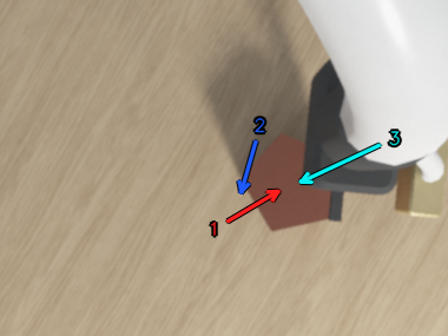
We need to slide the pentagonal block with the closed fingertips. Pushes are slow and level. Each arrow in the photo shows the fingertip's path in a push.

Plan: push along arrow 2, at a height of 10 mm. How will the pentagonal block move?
It slides, and turns counterclockwise by about 20° (seen from above).
